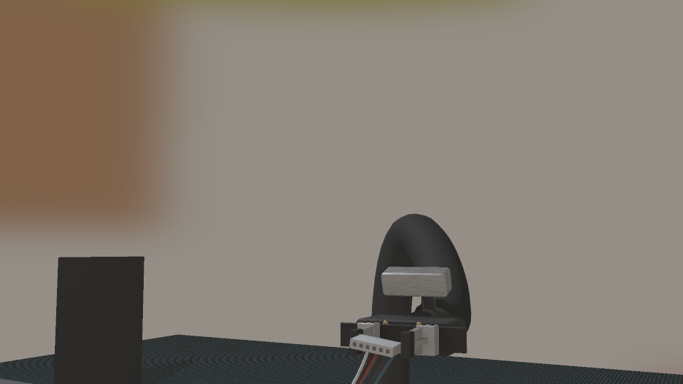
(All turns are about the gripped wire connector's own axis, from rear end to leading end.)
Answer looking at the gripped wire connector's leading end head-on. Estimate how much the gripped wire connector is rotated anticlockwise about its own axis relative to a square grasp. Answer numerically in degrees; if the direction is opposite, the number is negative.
-8
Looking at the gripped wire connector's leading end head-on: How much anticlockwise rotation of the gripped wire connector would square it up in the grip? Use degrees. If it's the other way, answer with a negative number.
8
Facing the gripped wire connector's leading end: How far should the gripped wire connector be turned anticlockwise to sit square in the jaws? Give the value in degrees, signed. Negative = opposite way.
8
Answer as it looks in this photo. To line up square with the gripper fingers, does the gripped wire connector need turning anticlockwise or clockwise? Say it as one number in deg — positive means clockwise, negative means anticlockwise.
-8
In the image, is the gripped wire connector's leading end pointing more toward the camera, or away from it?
Toward
